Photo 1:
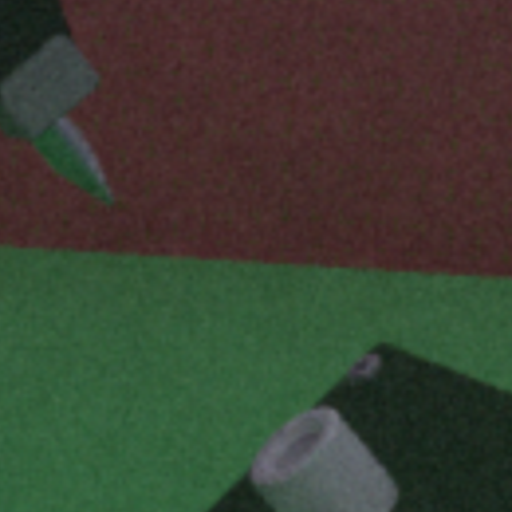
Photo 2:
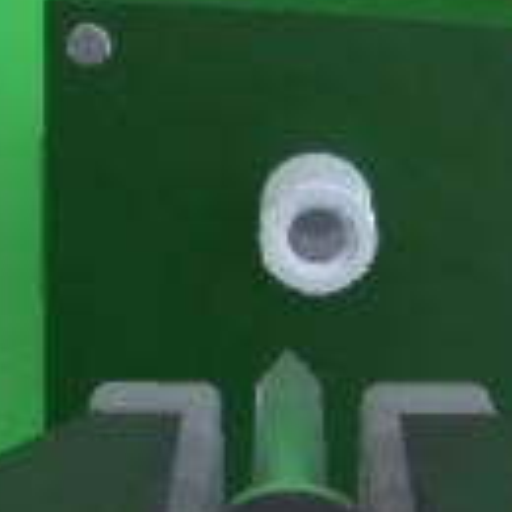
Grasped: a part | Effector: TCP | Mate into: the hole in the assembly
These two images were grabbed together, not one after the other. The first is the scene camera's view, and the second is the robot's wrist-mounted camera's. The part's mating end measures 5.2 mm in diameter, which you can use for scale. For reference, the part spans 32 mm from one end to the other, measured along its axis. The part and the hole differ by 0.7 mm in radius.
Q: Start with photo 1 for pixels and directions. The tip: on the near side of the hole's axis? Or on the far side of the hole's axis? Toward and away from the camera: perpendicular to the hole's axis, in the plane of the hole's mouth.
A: Far side
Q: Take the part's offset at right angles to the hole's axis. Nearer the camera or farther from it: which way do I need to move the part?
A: Nearer the camera.
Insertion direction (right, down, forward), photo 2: [-0.01, -0.39, 0.92]
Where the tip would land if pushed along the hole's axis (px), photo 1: (295, 426)
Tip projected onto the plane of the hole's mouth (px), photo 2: (289, 218)
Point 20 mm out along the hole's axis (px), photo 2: (320, 310)
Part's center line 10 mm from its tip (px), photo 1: (59, 141)
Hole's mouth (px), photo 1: (292, 445)
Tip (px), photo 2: (288, 353)
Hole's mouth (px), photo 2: (317, 240)
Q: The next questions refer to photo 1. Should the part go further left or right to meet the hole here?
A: left
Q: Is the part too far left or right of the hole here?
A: right
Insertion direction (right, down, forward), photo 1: [0.62, 0.77, 0.18]
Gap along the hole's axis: 35.6 mm
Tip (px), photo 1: (112, 204)
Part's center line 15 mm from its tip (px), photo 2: (289, 437)
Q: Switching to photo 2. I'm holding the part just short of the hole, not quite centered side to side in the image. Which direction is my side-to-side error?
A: Leftward.
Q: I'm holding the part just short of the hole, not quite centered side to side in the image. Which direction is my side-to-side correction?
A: Rightward.
